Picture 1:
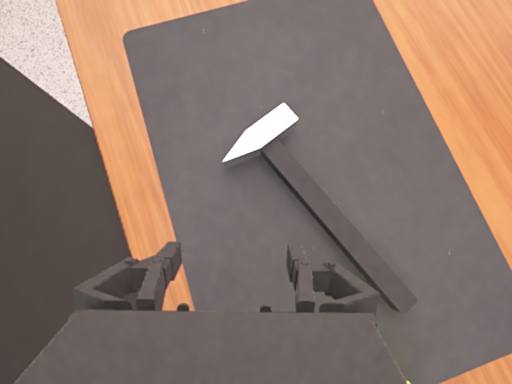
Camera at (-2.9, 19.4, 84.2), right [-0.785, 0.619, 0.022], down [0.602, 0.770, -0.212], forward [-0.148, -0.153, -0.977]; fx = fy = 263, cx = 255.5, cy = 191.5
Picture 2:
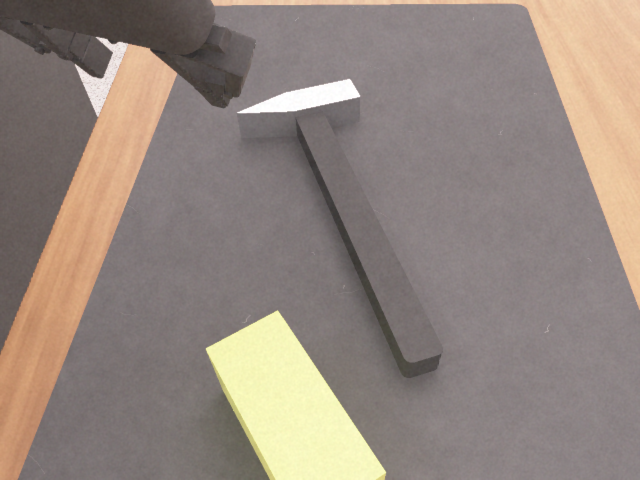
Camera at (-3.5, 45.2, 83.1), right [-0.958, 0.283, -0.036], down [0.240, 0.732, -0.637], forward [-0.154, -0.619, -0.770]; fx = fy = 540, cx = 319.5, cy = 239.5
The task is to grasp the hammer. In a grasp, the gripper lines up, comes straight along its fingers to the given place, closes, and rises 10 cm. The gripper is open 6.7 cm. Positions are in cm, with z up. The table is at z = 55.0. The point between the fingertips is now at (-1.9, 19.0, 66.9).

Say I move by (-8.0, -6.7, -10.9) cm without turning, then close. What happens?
A finger hits the hammer on the way in.

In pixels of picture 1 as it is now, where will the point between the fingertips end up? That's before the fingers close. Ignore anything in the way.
(260, 159)

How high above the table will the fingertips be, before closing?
1.0 cm

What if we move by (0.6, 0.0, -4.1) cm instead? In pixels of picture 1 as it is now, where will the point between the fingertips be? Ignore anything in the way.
(231, 257)

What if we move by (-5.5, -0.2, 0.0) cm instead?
(298, 198)

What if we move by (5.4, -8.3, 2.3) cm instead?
(67, 197)

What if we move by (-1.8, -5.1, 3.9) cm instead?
(198, 157)

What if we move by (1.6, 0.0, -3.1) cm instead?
(219, 266)

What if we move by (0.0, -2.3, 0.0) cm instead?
(212, 225)

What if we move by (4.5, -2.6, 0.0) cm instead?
(151, 266)

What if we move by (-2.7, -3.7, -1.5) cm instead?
(234, 189)
